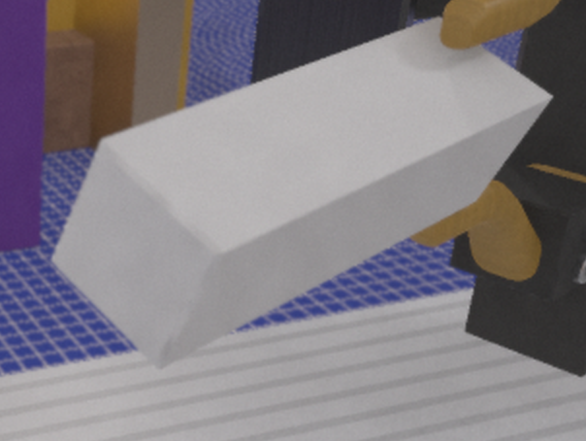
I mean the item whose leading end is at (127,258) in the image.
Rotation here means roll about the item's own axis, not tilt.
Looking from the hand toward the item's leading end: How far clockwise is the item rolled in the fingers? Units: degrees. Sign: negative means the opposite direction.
-23
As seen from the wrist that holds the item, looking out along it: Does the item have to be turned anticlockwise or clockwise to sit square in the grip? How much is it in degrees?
23 degrees clockwise
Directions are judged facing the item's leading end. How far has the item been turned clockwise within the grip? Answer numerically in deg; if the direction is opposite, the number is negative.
23
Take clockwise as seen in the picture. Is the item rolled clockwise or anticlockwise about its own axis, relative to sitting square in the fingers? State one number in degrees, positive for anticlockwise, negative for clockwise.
-23
